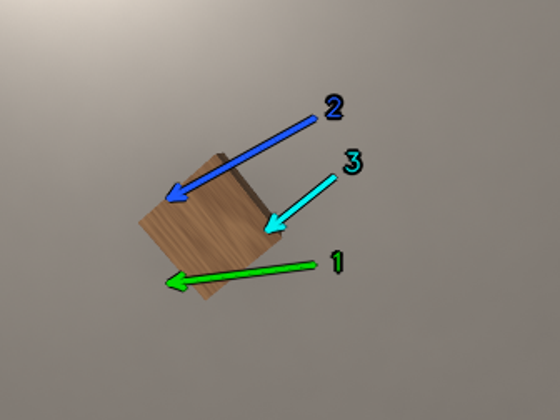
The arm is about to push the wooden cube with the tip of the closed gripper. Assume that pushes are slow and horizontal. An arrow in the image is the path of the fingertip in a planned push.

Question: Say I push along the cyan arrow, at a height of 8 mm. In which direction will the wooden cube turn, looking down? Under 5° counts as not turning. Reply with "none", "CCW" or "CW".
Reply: CW

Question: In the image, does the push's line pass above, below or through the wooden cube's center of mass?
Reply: Below it

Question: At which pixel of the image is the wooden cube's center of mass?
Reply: [215, 224]

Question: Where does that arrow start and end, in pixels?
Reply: From [333, 177] to [268, 229]
